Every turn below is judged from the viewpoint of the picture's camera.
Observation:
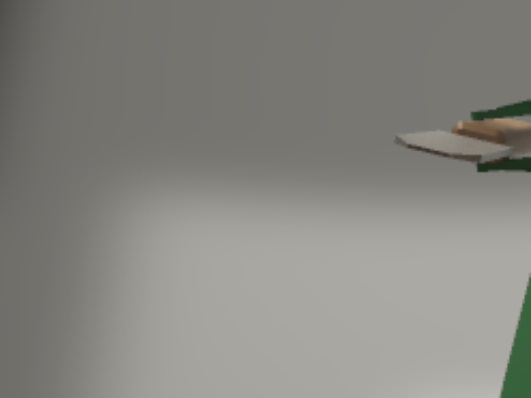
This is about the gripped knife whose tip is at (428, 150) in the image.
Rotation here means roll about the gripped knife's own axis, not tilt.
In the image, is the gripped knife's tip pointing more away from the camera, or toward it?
toward

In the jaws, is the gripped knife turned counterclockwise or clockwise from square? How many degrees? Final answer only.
clockwise, 19°

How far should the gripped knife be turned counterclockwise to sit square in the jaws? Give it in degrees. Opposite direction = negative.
19
